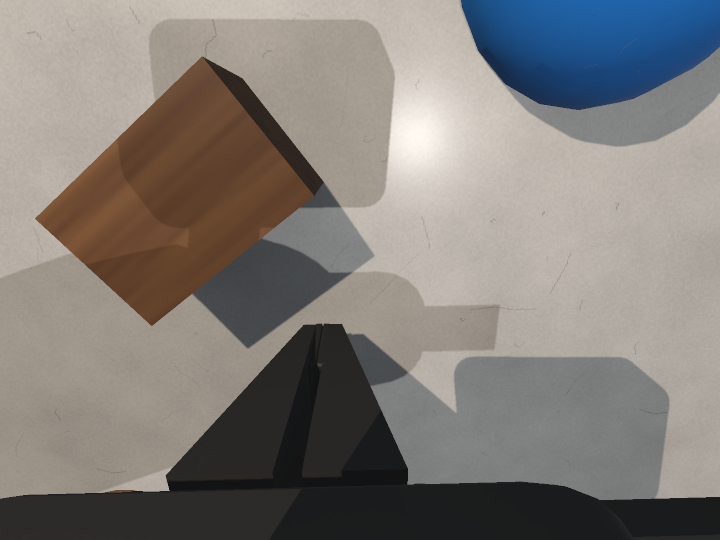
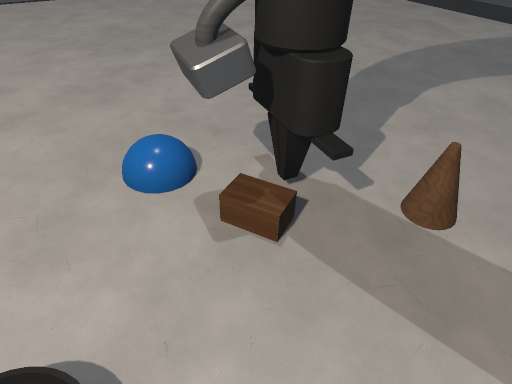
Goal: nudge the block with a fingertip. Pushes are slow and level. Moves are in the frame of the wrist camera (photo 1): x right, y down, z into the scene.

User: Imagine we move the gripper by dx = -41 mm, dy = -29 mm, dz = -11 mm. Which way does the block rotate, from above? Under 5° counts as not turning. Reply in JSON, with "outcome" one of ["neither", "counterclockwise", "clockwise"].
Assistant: {"outcome": "clockwise"}

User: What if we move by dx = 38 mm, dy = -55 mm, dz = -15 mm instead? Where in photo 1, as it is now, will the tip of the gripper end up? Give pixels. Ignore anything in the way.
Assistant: (469, 139)

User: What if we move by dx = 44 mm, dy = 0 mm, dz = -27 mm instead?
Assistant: (515, 369)
